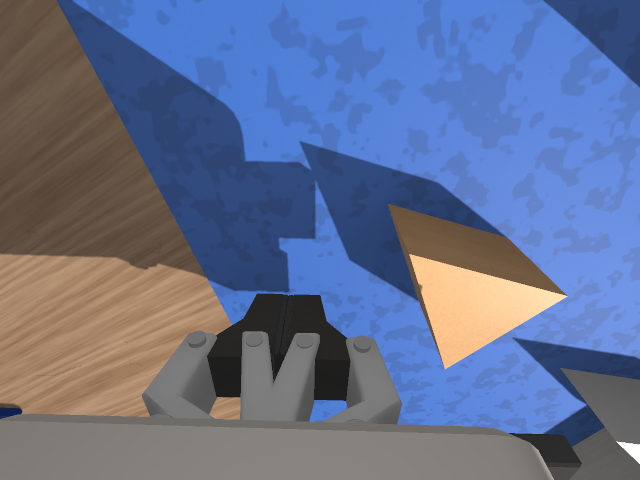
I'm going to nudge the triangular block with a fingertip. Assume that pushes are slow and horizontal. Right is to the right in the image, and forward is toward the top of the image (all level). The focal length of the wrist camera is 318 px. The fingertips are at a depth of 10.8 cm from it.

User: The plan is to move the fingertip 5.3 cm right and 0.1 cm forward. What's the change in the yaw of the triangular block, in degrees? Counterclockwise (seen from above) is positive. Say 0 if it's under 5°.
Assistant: 59
